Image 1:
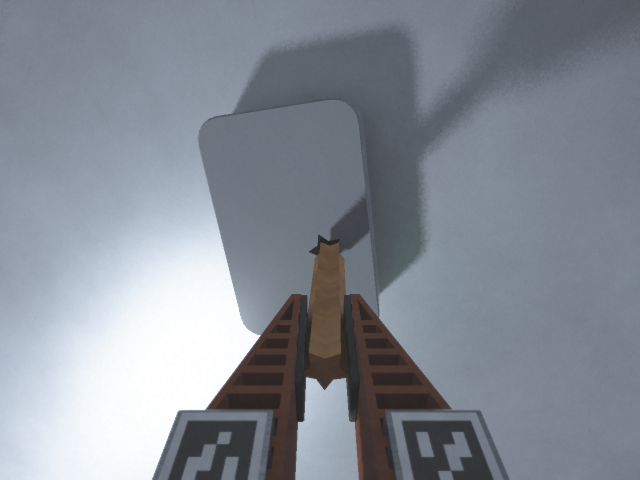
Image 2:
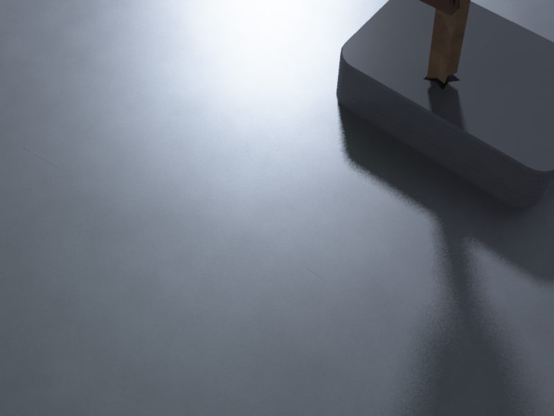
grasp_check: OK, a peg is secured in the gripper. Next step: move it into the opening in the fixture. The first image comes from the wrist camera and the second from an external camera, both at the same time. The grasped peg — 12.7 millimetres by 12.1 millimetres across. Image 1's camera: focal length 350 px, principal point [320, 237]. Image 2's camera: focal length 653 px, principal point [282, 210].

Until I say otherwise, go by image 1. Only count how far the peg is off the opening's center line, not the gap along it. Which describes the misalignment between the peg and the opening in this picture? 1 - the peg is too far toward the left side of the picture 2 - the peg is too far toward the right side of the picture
2

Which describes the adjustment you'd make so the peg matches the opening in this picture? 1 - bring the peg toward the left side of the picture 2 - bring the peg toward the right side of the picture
1

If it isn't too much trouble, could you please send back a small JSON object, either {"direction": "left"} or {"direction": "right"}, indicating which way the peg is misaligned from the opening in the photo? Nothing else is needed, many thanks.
{"direction": "right"}

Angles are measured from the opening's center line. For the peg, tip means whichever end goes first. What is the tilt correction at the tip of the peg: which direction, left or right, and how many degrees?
Right, 7°

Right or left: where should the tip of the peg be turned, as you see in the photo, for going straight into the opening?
right

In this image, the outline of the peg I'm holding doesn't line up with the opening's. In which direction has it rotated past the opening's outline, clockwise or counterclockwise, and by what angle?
Counterclockwise, 10°.
